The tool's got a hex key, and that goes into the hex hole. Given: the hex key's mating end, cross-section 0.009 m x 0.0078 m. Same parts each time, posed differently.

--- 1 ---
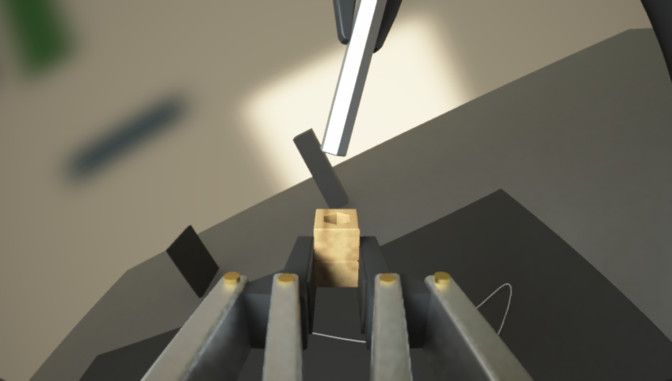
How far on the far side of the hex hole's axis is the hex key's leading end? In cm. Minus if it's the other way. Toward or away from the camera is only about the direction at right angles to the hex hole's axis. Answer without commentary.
0.04

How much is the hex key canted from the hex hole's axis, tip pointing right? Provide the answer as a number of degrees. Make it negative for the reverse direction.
-14
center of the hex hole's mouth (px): (336, 218)

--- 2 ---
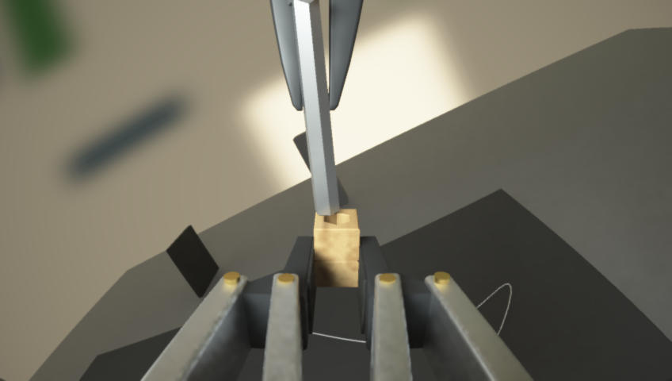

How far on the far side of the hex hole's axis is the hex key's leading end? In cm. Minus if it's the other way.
0.43

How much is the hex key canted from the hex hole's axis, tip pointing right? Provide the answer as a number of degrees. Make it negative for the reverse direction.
5
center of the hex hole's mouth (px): (336, 218)

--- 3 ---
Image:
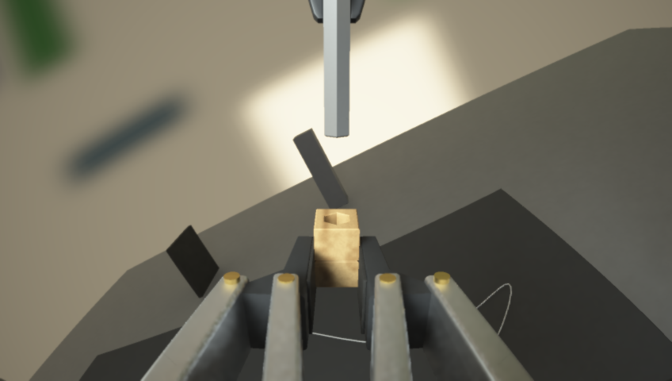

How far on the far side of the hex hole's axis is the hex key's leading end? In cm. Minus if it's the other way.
0.00

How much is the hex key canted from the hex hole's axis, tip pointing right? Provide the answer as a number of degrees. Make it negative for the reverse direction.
0
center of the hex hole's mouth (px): (336, 218)

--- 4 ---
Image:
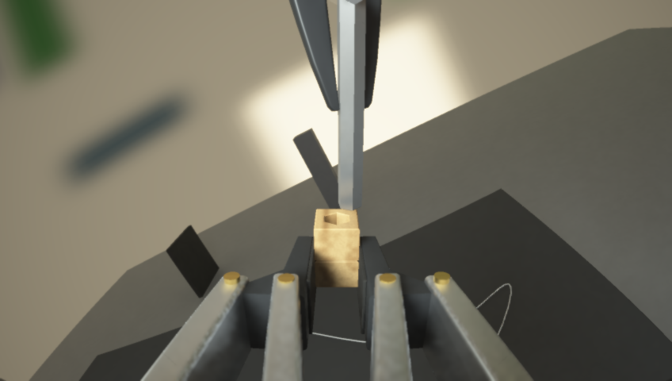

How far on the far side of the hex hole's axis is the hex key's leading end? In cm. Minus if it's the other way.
0.96

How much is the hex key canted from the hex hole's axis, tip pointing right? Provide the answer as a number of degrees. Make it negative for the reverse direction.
0
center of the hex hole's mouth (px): (336, 218)

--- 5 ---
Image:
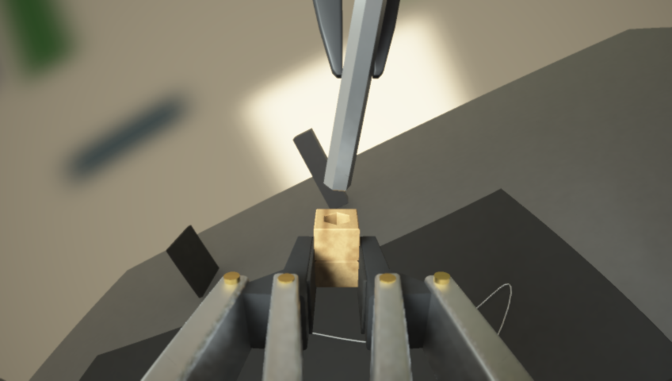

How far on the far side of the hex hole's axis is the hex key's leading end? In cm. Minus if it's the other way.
-0.14

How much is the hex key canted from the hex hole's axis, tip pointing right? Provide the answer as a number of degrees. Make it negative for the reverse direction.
-9
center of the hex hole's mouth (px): (336, 218)

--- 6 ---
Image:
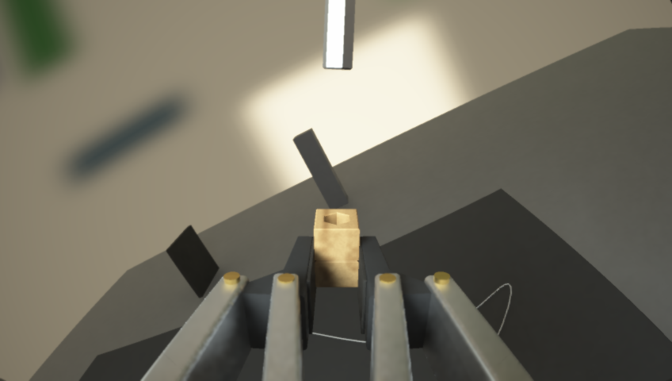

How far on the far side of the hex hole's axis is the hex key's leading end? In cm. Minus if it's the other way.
-0.38

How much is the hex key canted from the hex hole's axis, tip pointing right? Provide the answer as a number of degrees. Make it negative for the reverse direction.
-2
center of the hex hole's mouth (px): (336, 218)

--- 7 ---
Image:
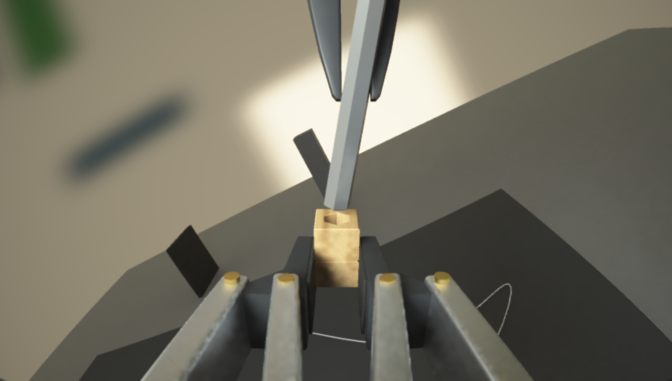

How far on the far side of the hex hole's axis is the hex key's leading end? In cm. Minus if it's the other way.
-0.01

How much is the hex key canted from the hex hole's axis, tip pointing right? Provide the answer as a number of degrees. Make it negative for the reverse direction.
-9
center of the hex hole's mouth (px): (336, 218)

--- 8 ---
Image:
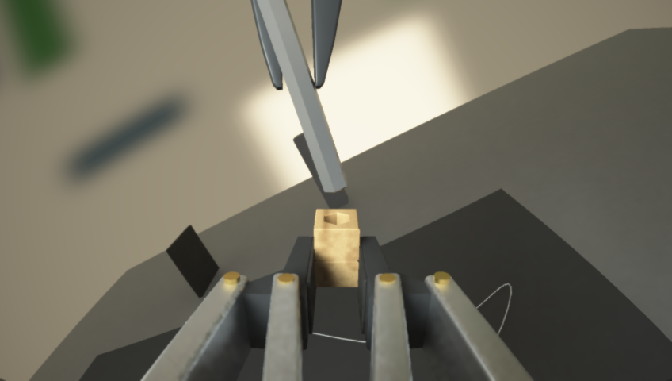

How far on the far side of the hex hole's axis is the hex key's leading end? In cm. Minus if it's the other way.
0.45

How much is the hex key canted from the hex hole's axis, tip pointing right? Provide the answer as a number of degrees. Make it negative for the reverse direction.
18
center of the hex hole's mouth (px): (336, 218)
